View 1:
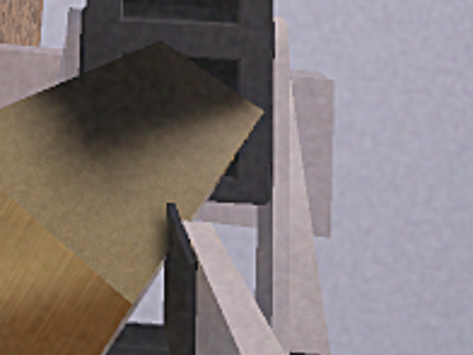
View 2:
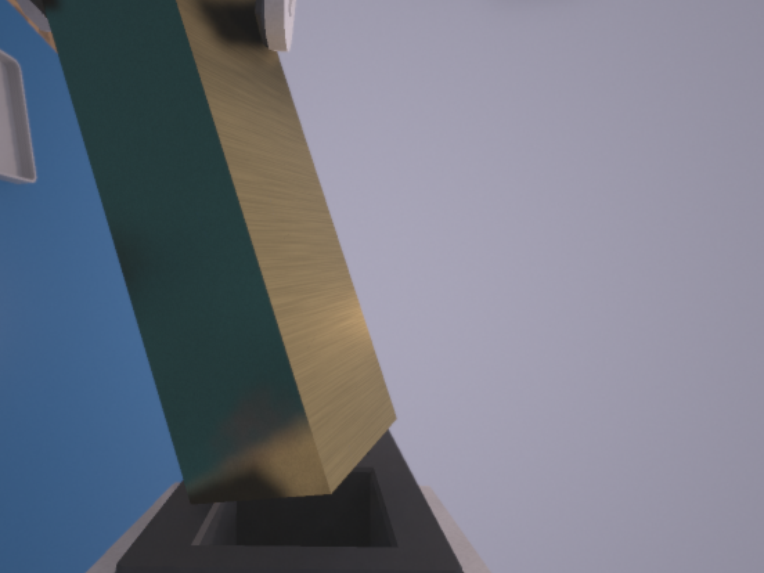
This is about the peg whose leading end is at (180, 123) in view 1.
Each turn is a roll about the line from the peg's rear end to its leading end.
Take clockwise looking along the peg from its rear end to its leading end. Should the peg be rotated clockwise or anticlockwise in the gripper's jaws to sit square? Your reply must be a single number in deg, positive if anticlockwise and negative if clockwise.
+30

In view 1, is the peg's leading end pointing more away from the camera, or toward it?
Away

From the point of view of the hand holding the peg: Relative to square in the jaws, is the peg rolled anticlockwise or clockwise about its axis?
Clockwise
